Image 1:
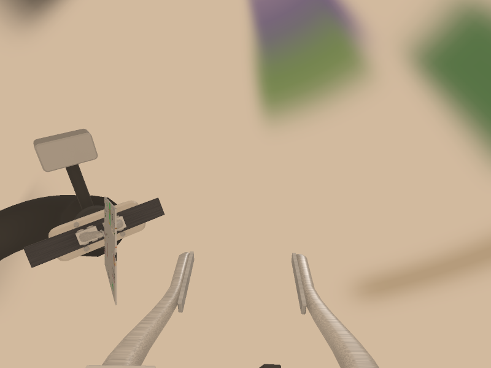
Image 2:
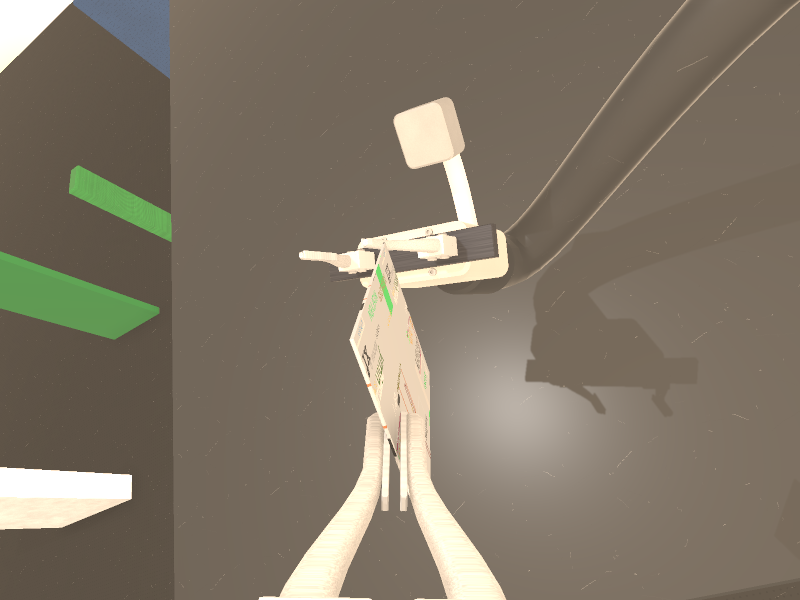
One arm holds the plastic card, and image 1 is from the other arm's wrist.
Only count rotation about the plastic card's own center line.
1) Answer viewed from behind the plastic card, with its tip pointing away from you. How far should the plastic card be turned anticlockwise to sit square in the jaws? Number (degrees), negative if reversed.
-19
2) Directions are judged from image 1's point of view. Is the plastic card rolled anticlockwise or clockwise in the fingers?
Clockwise
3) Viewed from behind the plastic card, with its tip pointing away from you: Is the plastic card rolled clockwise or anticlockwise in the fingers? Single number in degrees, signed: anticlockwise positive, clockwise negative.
19
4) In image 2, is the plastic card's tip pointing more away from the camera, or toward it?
Away
